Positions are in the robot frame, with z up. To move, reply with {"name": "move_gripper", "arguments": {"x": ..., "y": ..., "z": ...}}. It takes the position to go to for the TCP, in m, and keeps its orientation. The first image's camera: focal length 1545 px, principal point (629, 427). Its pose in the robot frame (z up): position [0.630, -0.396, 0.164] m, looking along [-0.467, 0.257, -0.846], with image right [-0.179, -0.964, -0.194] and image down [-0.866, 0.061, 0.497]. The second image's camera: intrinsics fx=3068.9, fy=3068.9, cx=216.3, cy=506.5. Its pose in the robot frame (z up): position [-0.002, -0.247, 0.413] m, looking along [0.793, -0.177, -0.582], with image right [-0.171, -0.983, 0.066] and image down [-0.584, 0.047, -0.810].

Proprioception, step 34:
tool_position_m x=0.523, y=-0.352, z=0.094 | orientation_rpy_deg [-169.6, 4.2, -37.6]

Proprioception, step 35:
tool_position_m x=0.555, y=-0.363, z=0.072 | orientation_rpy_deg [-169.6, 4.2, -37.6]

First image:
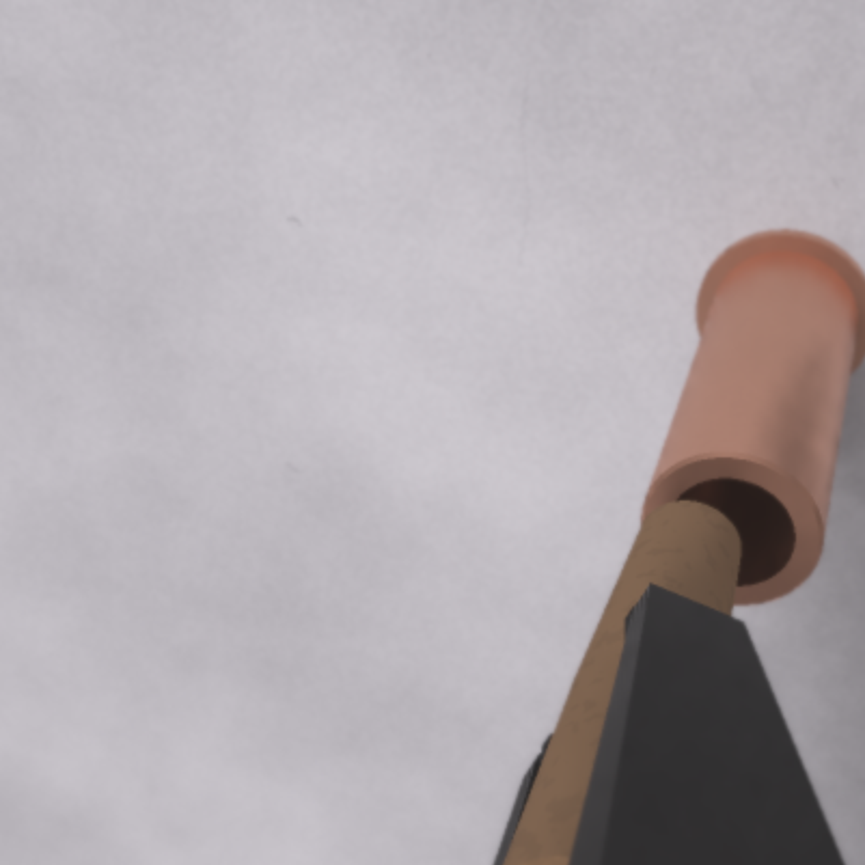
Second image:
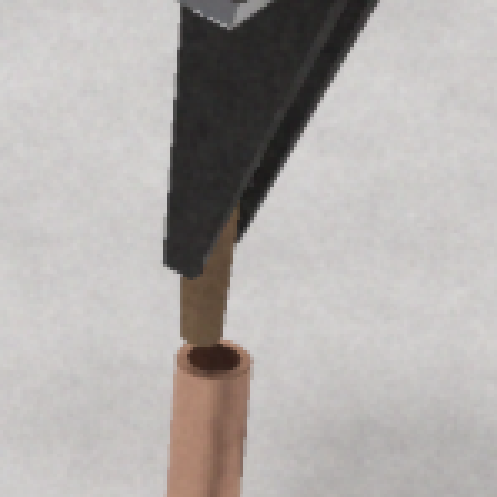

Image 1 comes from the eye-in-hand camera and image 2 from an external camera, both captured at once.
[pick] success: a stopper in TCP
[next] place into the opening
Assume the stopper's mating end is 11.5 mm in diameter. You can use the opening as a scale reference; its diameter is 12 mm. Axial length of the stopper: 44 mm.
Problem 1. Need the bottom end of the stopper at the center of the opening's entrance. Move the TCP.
{"name": "move_gripper", "arguments": {"x": 0.553, "y": -0.366, "z": 0.067}}

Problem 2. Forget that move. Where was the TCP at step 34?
x=0.523, y=-0.352, z=0.094

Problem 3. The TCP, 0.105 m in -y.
{"name": "move_gripper", "arguments": {"x": 0.555, "y": -0.468, "z": 0.072}}

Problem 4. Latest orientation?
[-169.6, 4.2, -37.6]
